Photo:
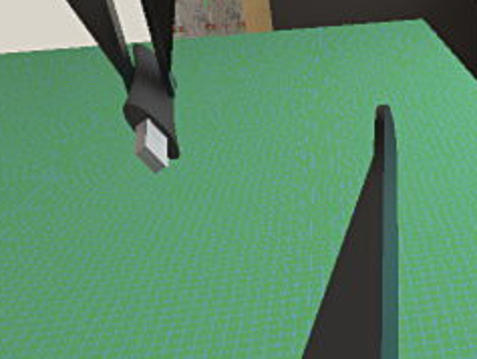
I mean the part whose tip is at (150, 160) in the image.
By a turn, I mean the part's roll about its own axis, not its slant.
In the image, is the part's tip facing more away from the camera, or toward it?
Toward
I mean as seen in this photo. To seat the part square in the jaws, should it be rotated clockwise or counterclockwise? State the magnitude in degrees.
Clockwise, 25 degrees
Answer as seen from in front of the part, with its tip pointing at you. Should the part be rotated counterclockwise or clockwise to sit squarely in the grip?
Clockwise
